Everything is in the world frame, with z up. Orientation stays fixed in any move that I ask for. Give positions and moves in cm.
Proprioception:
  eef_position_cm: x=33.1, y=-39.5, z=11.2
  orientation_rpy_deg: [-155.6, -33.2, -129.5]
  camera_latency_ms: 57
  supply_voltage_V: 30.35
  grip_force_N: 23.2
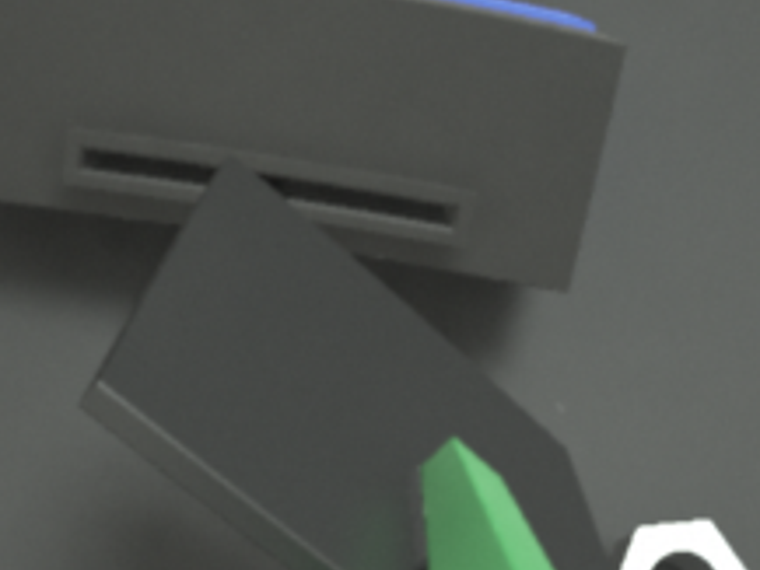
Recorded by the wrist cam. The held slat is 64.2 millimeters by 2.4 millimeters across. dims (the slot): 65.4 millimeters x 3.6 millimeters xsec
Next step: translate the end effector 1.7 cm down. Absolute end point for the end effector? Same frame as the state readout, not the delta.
x=33.1, y=-39.5, z=9.5
